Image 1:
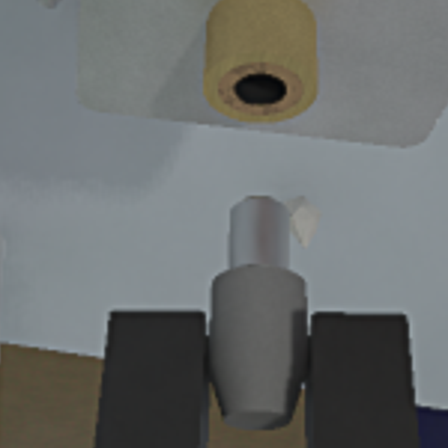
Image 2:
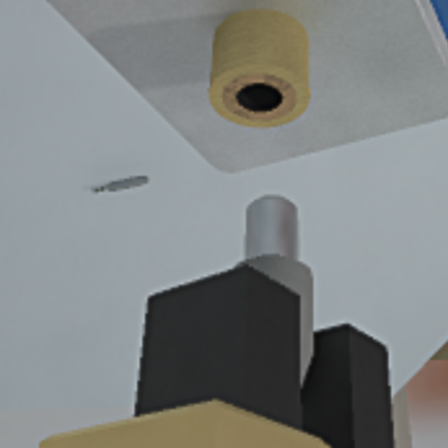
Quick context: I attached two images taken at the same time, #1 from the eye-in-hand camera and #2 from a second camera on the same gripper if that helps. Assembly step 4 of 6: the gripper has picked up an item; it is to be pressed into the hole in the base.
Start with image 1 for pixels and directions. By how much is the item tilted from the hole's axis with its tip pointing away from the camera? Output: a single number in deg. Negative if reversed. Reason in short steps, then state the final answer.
If it were straight, the item would be seen about 60° from end-on
It's seen about 60° from end-on
Its back end leans 60 - 60 = 0°
Answer: 0
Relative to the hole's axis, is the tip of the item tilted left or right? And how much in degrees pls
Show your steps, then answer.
Tip at [259, 205]
30 mm back along its center line: [257, 391]
If it were straight, that would be at [257, 391]
The difference has a component of 0.0 px left
At about 7.21 px/mm, that's 0.0 / 7.21 = 0.0 mm
Its back end leans asin(0.0 / 30) = 0° that way
Answer: 0°
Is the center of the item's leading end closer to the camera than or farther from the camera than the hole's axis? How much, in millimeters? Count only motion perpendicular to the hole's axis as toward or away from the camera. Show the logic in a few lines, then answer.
Image 1: tip at [259, 205], hole at [260, 89]
Image 2: tip at [272, 204], hole at [259, 97]
Let g be the gap along the axis, d the offset away from image 1's camera, and s the offset to the right in image 1
s ≈ 0.2 mm
In image 1 it looks 18.4 mm out along the axis: 0.79 g + 0.62 d = 18.4
In image 2 it looks 3.0 mm across the axis (right is positive): -0.78 d + 0.62 s = 3.0
Solving: g = 26.2 mm, d = -3.7 mm
Answer: Closer, 3.7 mm
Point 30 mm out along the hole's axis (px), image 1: [258, 237]
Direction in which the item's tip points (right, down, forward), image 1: [0.01, -0.83, 0.56]
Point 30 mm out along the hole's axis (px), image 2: [255, 227]
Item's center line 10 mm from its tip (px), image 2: [271, 253]
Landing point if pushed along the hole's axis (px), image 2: [274, 91]
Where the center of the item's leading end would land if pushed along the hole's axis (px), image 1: [261, 77]
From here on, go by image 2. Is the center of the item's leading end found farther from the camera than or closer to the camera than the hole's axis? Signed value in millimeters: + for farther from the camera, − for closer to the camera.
-2.1
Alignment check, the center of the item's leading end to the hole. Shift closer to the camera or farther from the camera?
Farther
